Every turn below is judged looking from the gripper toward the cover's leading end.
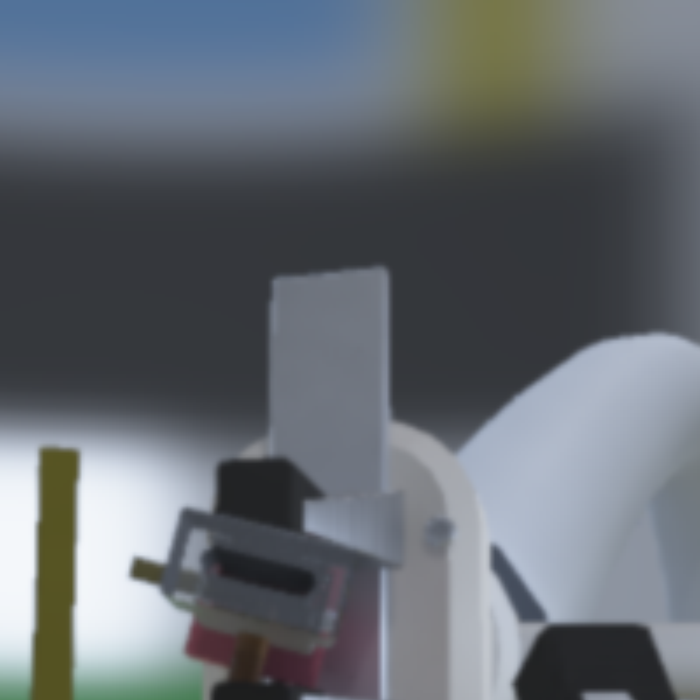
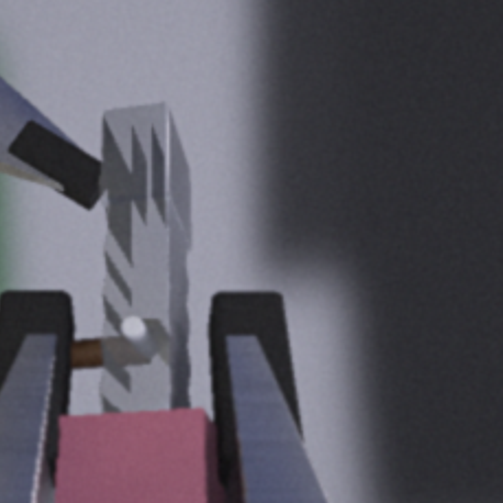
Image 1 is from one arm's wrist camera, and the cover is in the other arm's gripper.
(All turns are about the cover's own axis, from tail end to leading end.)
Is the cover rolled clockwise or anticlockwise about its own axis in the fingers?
Anticlockwise

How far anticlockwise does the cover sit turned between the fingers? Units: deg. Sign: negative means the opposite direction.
14
